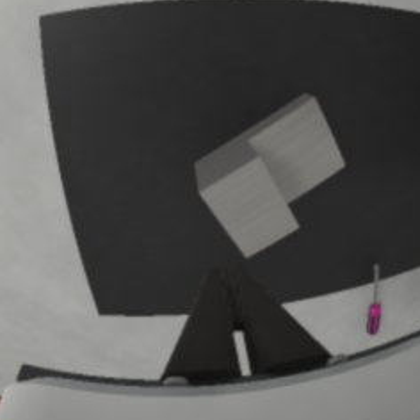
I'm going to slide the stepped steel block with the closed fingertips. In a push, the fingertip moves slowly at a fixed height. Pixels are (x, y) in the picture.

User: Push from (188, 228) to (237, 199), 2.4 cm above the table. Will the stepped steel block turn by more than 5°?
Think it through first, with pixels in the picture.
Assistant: In the picture, it goes mostly right.
The center of mass is at (262, 179). Projected to the push's height, it's at (265, 183).
The push's line passes through the center of mass.
Pushing right, through the center of mass, slides it with almost no turn.
Answer: No.
